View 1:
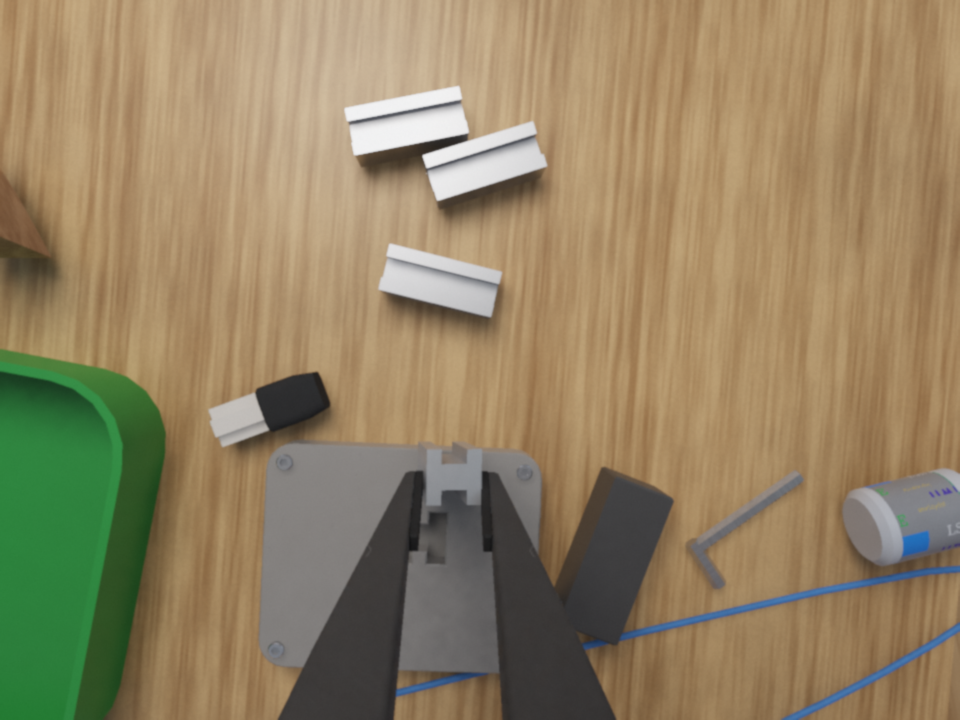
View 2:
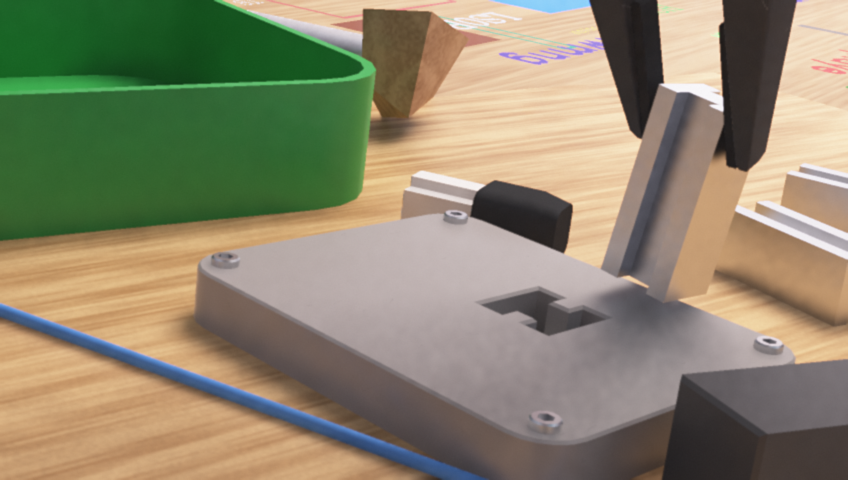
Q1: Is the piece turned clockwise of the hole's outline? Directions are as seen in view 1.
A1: No.

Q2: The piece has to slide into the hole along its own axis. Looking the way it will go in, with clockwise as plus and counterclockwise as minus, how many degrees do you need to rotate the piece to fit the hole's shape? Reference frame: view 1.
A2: +2°

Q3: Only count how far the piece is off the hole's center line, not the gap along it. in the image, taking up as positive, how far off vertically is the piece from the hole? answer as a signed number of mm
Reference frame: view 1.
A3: +22.2 mm

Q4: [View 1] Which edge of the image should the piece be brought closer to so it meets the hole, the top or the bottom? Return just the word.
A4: bottom

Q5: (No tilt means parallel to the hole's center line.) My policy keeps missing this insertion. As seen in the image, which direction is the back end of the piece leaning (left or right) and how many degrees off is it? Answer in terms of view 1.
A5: Right, 7 degrees

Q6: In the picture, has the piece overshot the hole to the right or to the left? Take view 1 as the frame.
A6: It has overshot to the right.

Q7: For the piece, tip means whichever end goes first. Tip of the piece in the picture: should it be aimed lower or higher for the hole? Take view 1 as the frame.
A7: higher

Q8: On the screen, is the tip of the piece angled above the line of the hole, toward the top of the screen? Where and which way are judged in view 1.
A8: No

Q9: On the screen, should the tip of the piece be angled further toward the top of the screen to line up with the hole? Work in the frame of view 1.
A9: Yes
